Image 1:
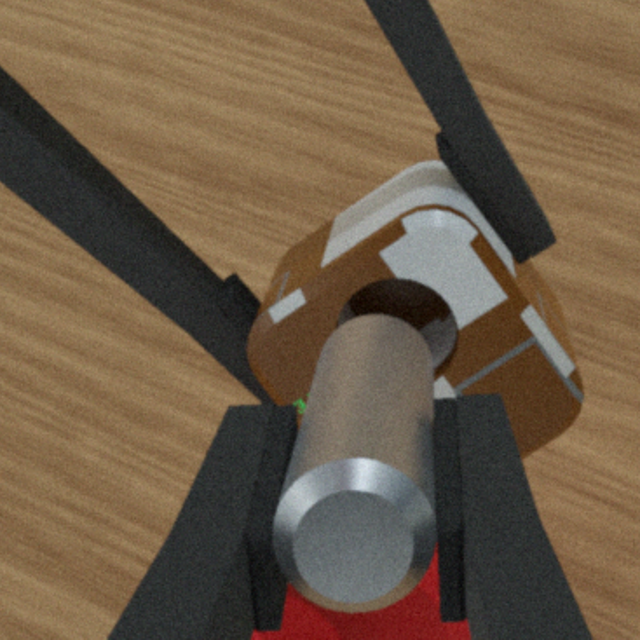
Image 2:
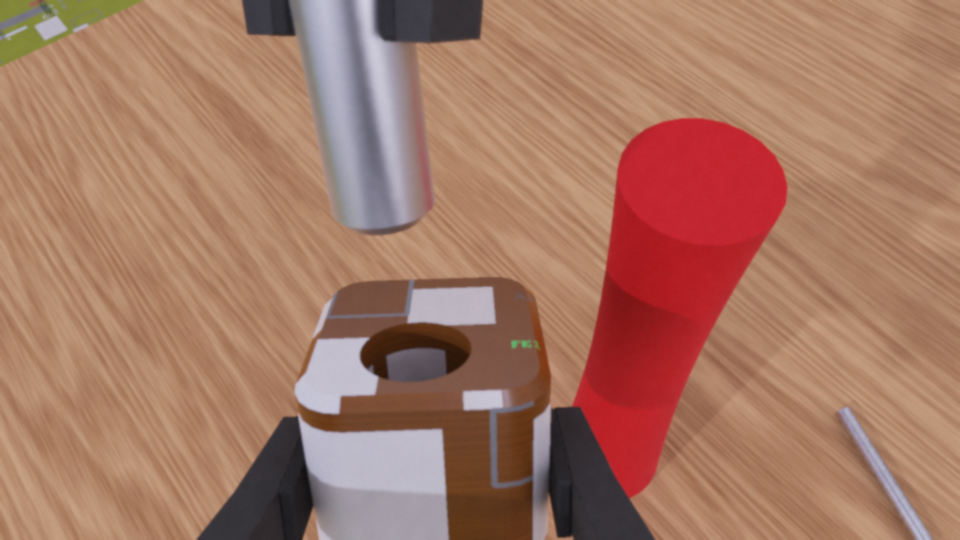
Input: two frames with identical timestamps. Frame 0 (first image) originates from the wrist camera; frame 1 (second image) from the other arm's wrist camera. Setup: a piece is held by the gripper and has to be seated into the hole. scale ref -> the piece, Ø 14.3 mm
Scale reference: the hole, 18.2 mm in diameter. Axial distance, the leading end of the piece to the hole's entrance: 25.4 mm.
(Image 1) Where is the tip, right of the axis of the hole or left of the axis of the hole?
left
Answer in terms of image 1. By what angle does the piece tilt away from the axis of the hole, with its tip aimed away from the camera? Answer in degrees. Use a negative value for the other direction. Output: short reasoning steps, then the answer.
Tip at (376, 365)
30 mm back along its center line: (364, 457)
If it were straight, that would be at (362, 481)
The difference has a component of 23.1 px toward the camera
At about 8.95 px/mm, that's 23.1 / 8.95 = 2.6 mm
Its rear end leans asin(2.6 / 30) = 5° that way, so its tip points away from the camera
Final answer: 5
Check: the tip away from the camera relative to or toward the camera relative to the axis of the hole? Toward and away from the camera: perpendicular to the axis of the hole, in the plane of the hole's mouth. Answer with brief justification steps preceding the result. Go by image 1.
Image 1: tip at (376, 365), hole at (397, 336)
Image 2: tip at (386, 218), hole at (415, 350)
Let g be the gap along the axis, d the offset away from image 1's camera, and s the offset to the right in image 1
s ≈ -2.3 mm
In image 1 it looks 3.8 mm out along the axis: 0.37 g + 0.93 d + 0.02 s = 3.8
In image 2 it looks 18.5 mm out along the axis: 0.85 g + 0.36 d + 0.38 s = 18.5
Solving: g = 25.3 mm, d = -5.9 mm
Final answer: toward
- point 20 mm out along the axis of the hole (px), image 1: (392, 393)
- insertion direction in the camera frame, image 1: [-0.02, -0.24, 0.97]
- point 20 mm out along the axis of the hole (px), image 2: (407, 236)
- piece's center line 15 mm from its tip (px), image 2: (369, 114)
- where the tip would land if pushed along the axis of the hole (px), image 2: (399, 371)
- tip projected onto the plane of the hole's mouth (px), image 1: (385, 296)
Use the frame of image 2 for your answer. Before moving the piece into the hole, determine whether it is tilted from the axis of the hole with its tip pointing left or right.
right
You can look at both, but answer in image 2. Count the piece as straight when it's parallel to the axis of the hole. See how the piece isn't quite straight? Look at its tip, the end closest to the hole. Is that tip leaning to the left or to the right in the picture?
Right
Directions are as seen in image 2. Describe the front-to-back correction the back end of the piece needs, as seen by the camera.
Leaning away from the camera
